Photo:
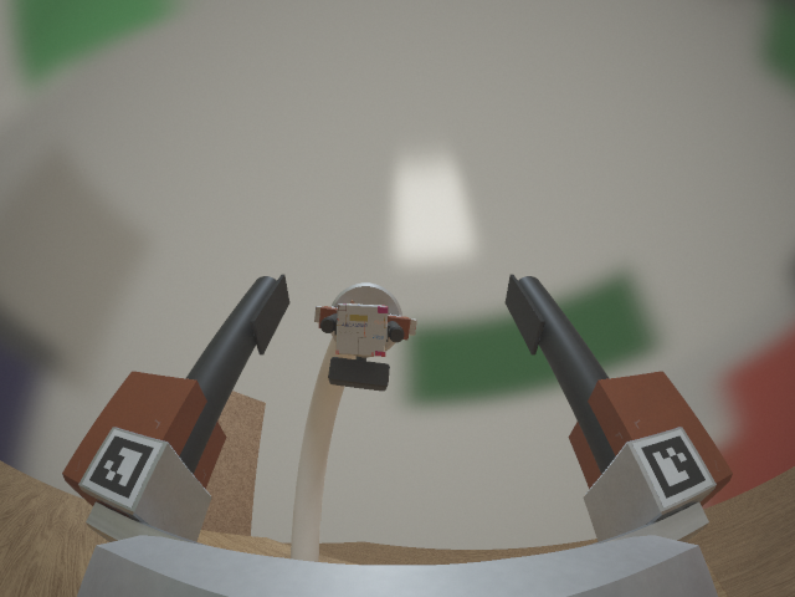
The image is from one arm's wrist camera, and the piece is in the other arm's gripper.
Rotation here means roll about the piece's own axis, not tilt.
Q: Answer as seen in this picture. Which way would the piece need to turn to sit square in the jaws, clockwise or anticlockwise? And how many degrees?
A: clockwise, 4°
